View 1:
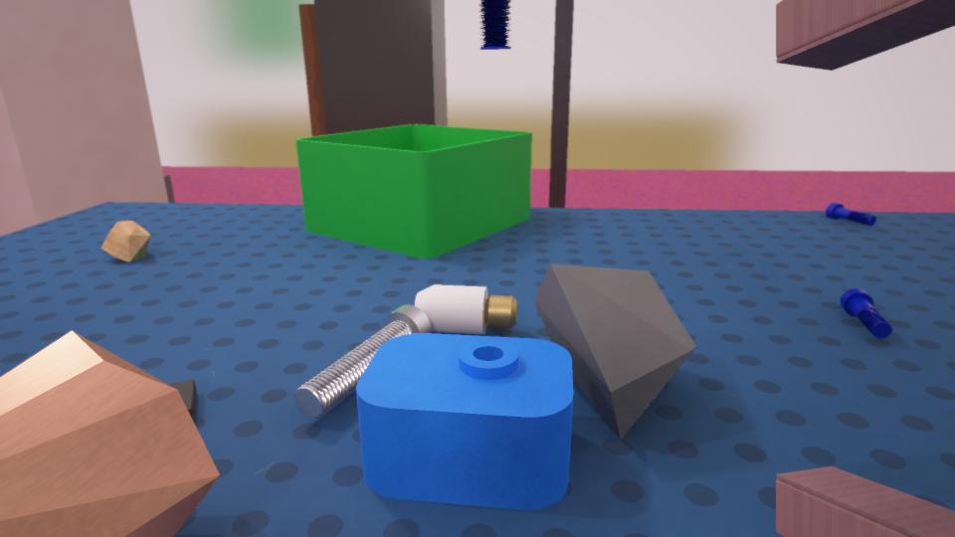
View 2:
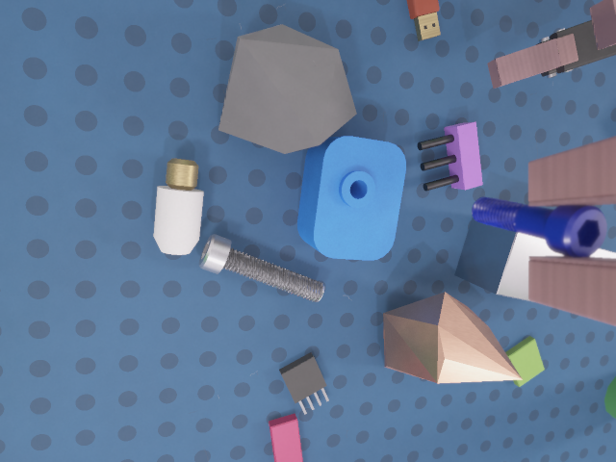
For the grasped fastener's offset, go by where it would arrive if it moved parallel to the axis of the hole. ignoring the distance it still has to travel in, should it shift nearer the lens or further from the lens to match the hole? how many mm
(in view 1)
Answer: further from the lens, 2 mm
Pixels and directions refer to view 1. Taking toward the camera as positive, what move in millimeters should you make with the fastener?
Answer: -2 mm
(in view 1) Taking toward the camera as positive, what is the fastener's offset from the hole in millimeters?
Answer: 2 mm
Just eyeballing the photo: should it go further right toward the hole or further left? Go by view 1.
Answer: It should go further left.
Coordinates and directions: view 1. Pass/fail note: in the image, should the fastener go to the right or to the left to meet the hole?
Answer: To the left
